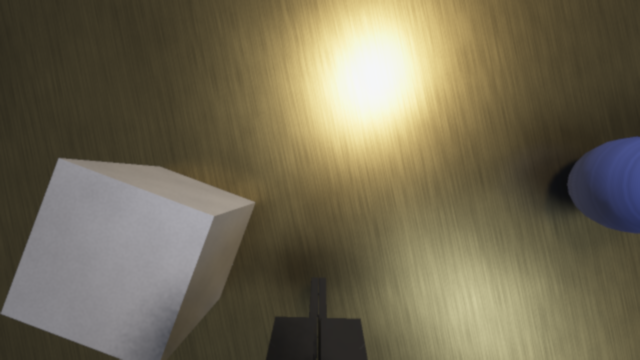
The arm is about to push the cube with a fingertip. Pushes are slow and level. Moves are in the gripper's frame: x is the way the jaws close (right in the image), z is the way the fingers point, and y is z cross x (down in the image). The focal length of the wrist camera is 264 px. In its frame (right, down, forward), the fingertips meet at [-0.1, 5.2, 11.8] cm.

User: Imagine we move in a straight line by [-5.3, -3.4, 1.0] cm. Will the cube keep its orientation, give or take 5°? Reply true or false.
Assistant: false

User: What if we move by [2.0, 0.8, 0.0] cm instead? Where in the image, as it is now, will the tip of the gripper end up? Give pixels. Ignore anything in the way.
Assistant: [361, 312]
